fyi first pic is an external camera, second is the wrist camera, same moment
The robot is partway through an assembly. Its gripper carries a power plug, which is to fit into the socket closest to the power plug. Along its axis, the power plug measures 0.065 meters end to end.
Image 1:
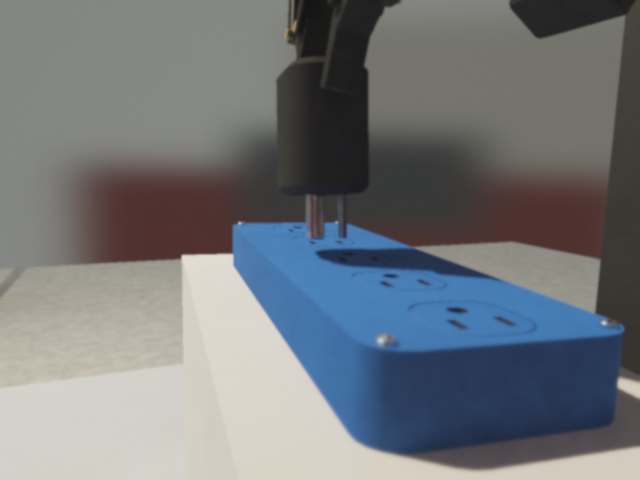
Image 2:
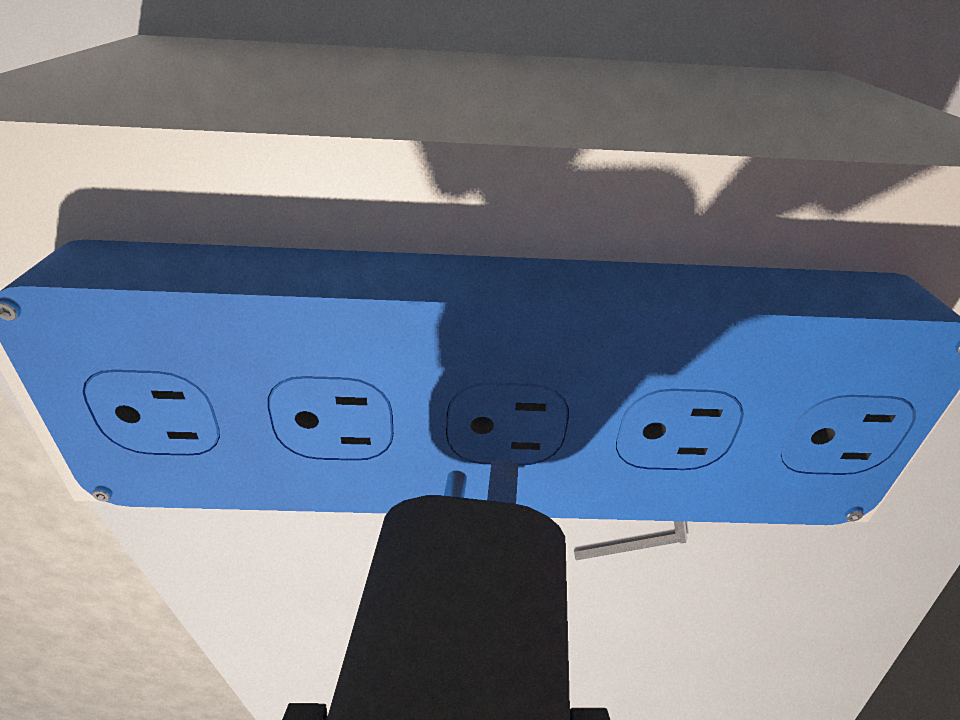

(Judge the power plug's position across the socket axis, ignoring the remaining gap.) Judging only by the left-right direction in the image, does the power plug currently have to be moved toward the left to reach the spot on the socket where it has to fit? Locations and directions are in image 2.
No

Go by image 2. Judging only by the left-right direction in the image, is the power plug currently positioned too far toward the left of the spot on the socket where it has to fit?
Yes

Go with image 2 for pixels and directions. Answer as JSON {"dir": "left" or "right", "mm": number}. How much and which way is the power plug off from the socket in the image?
{"dir": "left", "mm": 6}

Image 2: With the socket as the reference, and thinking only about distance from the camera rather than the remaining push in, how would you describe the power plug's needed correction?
Closer to the camera

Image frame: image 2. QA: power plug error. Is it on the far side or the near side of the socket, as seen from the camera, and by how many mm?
Far side, 11 mm

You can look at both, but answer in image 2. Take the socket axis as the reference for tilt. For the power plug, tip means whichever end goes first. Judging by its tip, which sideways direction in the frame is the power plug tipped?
Right
